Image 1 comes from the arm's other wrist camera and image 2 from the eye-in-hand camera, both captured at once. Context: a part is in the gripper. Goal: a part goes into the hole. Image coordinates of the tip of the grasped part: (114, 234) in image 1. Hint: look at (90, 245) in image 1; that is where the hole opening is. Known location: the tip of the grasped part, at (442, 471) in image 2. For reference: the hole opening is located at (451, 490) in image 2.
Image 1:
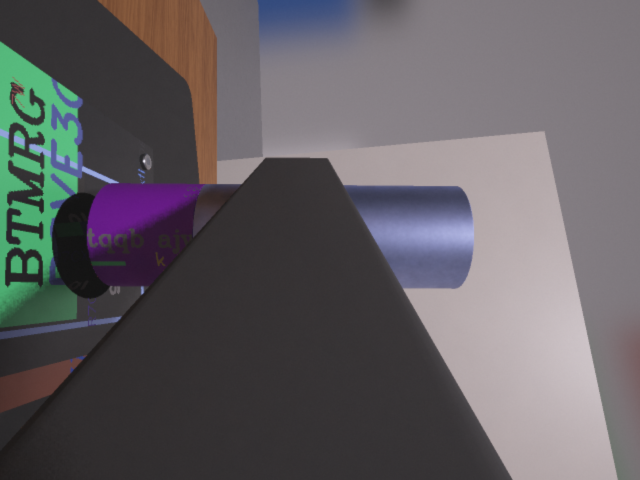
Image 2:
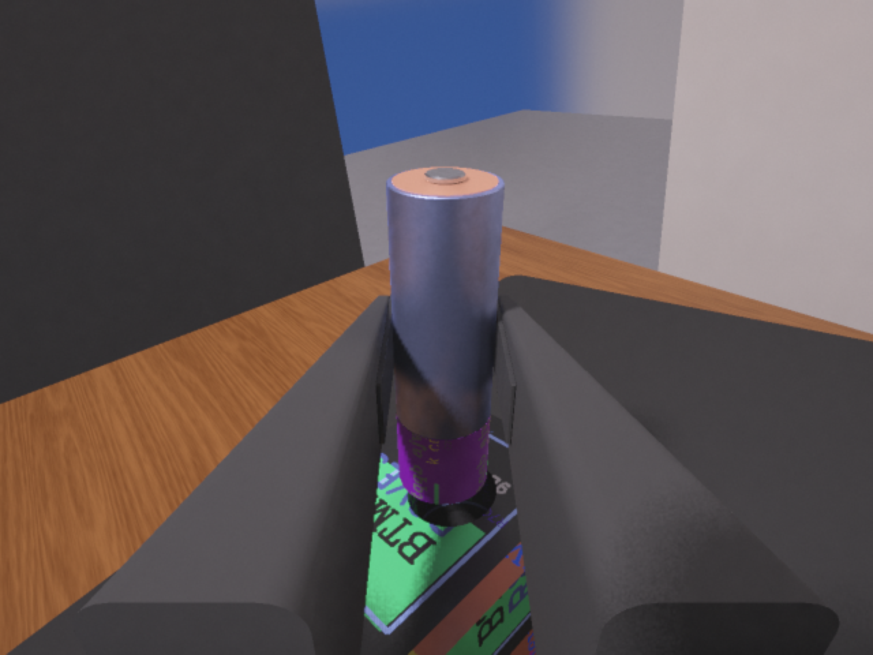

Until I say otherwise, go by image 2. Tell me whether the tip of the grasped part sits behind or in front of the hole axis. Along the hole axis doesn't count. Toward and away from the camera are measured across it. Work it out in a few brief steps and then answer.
Image 2: tip at (442, 471), hole at (451, 490)
Image 1: tip at (114, 234), hole at (90, 245)
Let g be the gap along the axis, d the offset away from image 2's camera, and s the offset to the right in image 2
s ≈ -1.5 mm
In image 2 it looks 4.5 mm out along the axis: 0.69 g + 0.72 d + 0.01 s = 4.5
In image 1 it looks -1.8 mm across the axis (down is positive): -0.67 d + 0.74 s = -1.8
Solving: g = 5.5 mm, d = 1.0 mm
Final answer: behind

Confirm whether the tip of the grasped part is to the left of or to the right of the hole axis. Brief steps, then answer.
Tip at (442, 471), hole at (451, 490)
Gap along the axis ≈ 5.5 mm
Pushed straight in, it lands at (445, 488)
Its miss has a component of 6.2 px to the left
Scale that way ≈ 4.09 px/mm
Offset = 6.2 / 4.09 = 1.5 mm
Final answer: left
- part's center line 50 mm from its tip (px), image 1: (358, 236)
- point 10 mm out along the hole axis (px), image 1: (137, 241)
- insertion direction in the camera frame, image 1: [-1.00, 0.08, 0.06]
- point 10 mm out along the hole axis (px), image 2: (447, 459)
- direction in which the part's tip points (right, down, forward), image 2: [0.00, 0.87, 0.49]
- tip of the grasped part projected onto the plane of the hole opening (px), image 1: (88, 236)

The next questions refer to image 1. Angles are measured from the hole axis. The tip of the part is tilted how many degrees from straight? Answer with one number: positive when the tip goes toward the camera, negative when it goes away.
+4°

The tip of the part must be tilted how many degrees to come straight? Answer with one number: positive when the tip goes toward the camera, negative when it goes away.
-4°
